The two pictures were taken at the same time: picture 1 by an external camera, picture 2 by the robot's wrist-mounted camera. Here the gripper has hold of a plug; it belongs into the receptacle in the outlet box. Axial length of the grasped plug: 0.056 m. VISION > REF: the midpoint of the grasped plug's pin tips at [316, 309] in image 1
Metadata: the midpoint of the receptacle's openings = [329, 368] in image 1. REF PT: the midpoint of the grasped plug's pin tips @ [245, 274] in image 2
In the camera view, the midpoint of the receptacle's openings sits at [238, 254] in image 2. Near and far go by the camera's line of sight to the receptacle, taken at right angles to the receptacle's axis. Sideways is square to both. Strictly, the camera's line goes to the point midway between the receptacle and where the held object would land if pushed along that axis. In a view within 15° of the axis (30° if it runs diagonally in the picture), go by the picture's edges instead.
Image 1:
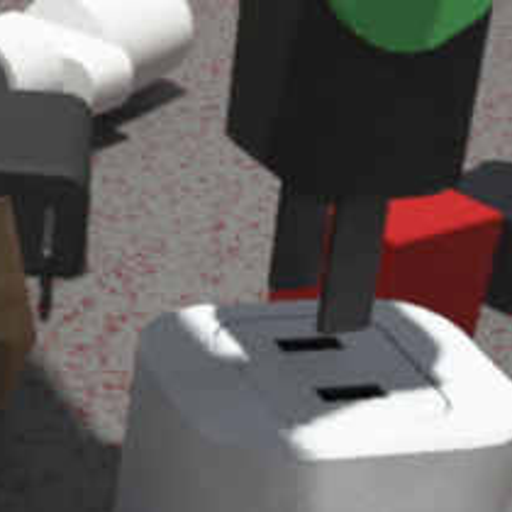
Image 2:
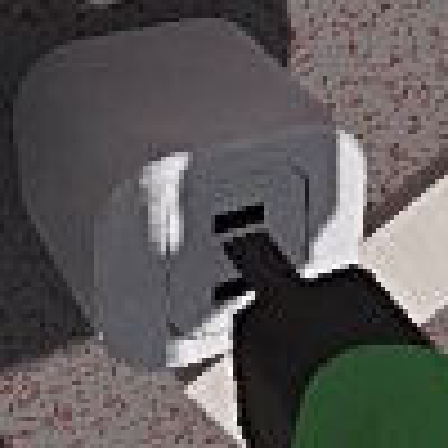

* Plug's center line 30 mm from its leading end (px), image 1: [352, 66]
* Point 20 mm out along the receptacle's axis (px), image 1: [359, 215]
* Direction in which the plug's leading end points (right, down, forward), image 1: [0.00, 0.84, 0.54]
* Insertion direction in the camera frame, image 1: [-0.04, 0.83, 0.56]
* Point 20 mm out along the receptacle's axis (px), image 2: [300, 335]
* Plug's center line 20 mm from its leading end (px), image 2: [307, 358]
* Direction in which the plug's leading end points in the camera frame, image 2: [-0.47, -0.49, 0.73]
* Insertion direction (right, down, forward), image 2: [-0.49, -0.51, 0.71]
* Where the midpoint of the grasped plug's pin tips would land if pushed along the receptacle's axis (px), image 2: [225, 246]
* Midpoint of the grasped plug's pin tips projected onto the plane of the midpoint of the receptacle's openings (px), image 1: [306, 361]
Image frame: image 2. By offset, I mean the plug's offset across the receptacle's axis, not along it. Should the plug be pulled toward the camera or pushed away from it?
pushed
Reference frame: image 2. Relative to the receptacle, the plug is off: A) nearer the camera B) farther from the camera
A
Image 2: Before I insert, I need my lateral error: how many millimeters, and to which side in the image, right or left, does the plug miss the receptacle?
0.9 mm, left
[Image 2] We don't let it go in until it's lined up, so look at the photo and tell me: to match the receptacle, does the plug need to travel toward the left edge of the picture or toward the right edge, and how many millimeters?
Toward the right edge, 0.9 mm
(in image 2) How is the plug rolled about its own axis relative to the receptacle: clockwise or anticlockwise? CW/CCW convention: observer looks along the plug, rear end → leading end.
Anticlockwise
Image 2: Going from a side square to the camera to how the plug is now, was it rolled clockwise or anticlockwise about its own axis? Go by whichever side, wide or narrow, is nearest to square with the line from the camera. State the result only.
Clockwise
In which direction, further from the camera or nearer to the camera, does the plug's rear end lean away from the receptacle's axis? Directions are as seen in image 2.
Nearer
